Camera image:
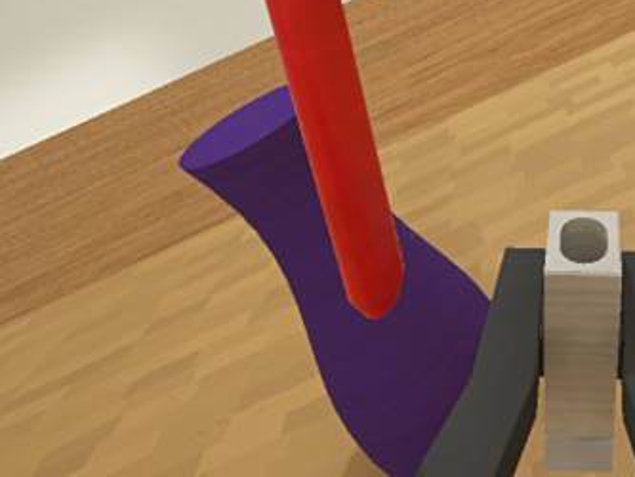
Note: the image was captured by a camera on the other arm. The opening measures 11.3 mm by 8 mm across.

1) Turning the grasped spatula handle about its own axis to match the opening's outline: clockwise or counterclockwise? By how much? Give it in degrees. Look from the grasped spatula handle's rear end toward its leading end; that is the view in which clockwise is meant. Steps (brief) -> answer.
Across its leading end, its midline runs from (372, 301) to (392, 306)
Matched to the opening, that would run from (371, 304) to (394, 303)
So it's rolled about 17° clockwise
Final answer: Counterclockwise, 17°
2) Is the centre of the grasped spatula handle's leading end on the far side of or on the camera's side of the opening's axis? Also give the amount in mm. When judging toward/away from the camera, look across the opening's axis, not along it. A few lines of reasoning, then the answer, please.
Leading end at (382, 304), opening at (583, 239)
Gap along the axis ≈ 2.9 mm
Pushed straight in, it lands at (384, 320)
Its miss has a component of 59.8 px towards the camera
Scale that way ≈ 4.78 px/mm
Offset = 59.8 / 4.78 = 12.5 mm
Final answer: Camera's side, 12.5 mm
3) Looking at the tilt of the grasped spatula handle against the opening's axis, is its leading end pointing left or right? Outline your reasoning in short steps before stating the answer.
Leading end at (382, 304)
30 mm back along its center line: (334, 114)
If it were straight, that would be at (359, 113)
The difference has a component of 26.3 px left
At about 8.6 px/mm, that's 26.3 / 8.6 = 3.1 mm
Its rear end leans asin(3.1 / 30) = 6° that way, so its leading end points right
Final answer: Right
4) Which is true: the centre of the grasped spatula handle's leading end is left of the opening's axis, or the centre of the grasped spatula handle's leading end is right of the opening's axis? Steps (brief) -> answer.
Leading end at (382, 304), opening at (583, 239)
Gap along the axis ≈ 2.9 mm
Pushed straight in, it lands at (384, 320)
Its miss has a component of 201.2 px left
Scale that way ≈ 6.61 px/mm
Offset = 201.2 / 6.61 = 30.4 mm
Final answer: Left
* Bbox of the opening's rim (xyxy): [559, 217, 608, 263]
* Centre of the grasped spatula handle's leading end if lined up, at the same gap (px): (584, 224)
